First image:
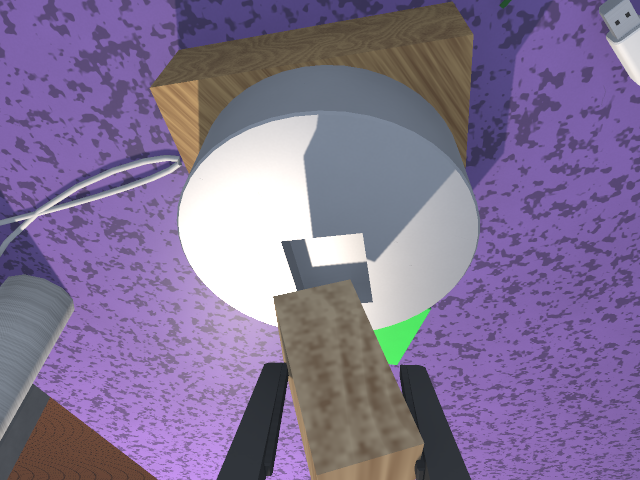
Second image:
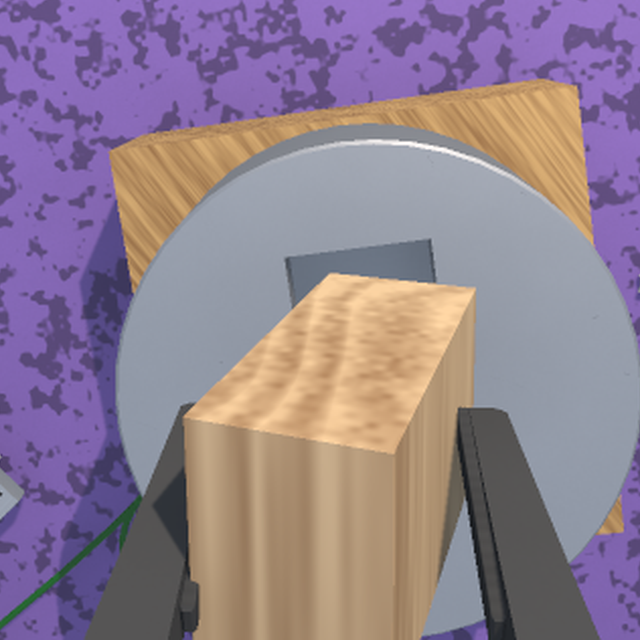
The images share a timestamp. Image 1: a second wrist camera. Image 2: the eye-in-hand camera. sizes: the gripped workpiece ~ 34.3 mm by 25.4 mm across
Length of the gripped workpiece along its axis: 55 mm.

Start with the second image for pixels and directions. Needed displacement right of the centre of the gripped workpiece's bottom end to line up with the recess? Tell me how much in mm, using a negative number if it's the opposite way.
-4.7
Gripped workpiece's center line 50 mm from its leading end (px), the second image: x=301, y=544

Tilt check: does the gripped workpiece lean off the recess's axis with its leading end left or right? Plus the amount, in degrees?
Right, 18 degrees

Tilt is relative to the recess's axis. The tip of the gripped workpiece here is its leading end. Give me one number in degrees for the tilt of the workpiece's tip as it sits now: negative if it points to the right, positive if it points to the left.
-18°

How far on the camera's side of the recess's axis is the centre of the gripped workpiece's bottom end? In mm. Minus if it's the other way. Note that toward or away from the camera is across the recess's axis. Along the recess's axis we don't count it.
0.9

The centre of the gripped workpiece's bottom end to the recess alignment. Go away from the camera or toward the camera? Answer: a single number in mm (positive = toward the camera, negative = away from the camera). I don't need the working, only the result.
-0.9
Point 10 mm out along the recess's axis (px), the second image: x=371, y=358

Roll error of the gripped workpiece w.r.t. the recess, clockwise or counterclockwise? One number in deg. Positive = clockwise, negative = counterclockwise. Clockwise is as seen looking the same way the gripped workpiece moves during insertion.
8

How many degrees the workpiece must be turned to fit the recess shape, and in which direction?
8° counterclockwise
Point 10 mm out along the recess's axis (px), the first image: x=329, y=294
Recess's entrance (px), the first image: x=329, y=273
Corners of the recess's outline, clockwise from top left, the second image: x=284, y=257, x=431, y=238, x=454, y=422, x=311, y=438
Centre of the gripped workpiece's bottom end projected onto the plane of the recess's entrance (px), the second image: x=393, y=333
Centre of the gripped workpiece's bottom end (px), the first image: x=314, y=322
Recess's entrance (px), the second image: x=370, y=340
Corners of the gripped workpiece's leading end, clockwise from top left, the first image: x=272, y=296, x=350, y=279, x=350, y=344, x=283, y=360
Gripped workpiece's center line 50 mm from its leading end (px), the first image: x=362, y=469
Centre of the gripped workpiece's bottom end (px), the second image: x=400, y=374
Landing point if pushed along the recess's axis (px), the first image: x=317, y=276

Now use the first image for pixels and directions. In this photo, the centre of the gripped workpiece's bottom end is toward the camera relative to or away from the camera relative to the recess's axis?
Away

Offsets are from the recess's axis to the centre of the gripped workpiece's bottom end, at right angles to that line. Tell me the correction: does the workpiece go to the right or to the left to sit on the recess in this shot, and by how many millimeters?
To the right, 4.5 millimeters

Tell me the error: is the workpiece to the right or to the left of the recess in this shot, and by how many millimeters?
To the left, 4.5 millimeters

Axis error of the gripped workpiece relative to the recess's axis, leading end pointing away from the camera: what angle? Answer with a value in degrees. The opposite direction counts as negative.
5

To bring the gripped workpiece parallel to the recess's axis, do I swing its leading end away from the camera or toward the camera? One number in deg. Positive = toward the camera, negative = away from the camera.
5
